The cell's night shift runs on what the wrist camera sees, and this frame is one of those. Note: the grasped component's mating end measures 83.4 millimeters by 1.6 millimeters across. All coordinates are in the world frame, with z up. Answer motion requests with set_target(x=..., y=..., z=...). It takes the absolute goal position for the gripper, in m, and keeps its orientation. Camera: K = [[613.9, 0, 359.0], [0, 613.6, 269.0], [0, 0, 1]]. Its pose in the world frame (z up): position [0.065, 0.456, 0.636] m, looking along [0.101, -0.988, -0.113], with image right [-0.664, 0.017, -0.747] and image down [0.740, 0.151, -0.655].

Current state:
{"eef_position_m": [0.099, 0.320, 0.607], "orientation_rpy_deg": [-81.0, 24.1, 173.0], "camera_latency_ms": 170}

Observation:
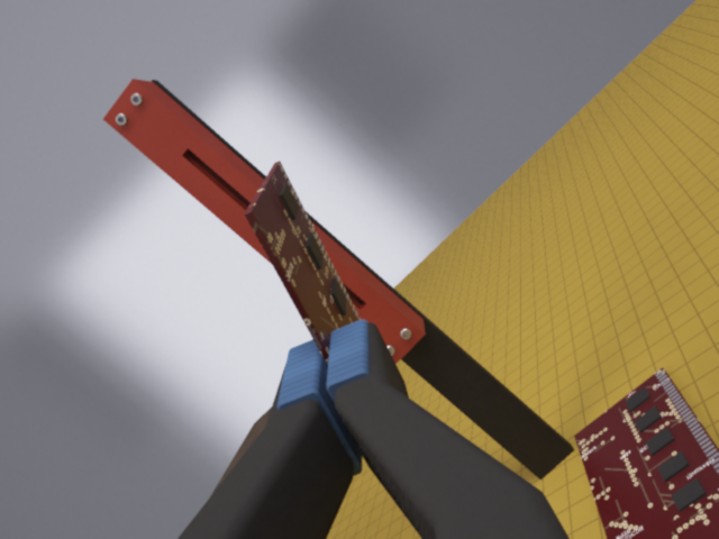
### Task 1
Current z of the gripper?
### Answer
0.607 m

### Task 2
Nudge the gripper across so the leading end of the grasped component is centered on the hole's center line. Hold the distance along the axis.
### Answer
set_target(x=0.112, y=0.319, z=0.635)

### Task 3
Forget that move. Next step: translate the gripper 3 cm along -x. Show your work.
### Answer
Now at [0.099, 0.320, 0.607]
Move by [-0.030, 0.000, 0.000]
x: 0.099 - 0.030 = 0.069
y: 0.320 + 0.000 = 0.320
z: 0.607 + 0.000 = 0.607
Answer: set_target(x=0.069, y=0.320, z=0.607)

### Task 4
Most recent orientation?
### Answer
[-81.0, 24.1, 173.0]
